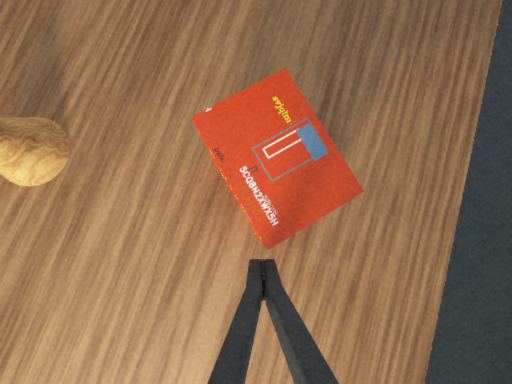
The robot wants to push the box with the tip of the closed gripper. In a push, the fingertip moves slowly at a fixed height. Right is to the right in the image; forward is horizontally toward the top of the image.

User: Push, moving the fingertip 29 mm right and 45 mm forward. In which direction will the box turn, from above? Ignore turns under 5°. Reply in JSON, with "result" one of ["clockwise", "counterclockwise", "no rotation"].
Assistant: {"result": "counterclockwise"}
